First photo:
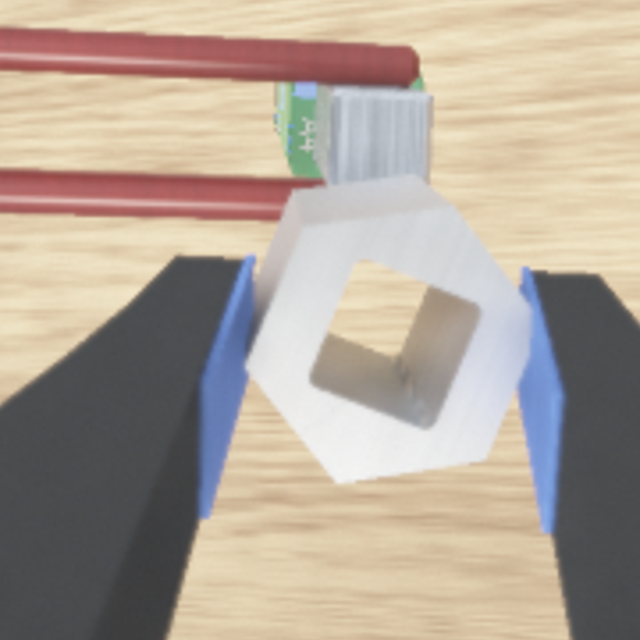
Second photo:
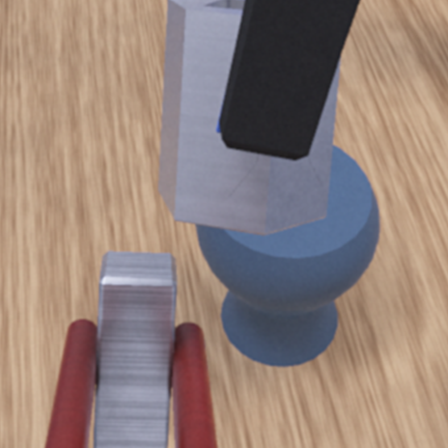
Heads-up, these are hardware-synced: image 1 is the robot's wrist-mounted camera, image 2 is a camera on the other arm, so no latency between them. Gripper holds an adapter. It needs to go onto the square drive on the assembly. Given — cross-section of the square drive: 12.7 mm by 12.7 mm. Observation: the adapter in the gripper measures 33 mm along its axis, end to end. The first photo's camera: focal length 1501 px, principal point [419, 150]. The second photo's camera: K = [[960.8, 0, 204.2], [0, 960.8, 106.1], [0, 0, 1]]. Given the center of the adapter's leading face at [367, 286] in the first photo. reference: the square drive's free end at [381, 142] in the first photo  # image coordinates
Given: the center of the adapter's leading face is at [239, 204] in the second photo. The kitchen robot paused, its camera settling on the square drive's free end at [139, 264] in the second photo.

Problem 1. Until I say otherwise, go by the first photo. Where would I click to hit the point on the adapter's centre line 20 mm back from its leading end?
[383, 319]
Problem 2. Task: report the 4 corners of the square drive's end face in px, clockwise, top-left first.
[340, 97], [427, 100], [423, 187], [336, 184]
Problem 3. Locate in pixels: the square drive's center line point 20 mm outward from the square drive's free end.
[398, 156]
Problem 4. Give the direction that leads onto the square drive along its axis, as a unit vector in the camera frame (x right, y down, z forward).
[-0.12, -0.08, 0.99]
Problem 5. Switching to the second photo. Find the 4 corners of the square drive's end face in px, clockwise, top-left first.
[108, 251], [170, 253], [171, 278], [105, 276]
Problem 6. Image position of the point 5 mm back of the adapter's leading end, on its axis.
[242, 175]
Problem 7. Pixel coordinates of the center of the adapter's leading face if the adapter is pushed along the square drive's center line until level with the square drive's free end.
[235, 272]
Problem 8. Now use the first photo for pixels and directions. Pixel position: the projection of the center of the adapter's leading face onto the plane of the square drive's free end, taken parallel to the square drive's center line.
[359, 270]
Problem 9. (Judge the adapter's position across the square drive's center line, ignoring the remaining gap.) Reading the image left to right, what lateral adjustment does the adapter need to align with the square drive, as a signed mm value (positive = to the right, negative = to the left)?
+2.8 mm
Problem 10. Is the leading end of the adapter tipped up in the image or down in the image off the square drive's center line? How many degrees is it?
0°
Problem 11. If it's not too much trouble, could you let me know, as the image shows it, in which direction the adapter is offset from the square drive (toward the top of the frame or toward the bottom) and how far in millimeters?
Toward the bottom of the frame, 15.9 mm
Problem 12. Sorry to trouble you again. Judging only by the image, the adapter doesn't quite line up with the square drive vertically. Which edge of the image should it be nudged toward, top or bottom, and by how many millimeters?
Top, 15.9 mm
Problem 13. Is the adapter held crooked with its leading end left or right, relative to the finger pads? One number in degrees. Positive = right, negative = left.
-6
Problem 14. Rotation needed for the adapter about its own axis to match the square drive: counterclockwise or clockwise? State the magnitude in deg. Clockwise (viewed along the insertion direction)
Counterclockwise, 20°
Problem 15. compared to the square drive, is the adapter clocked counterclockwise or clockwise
clockwise
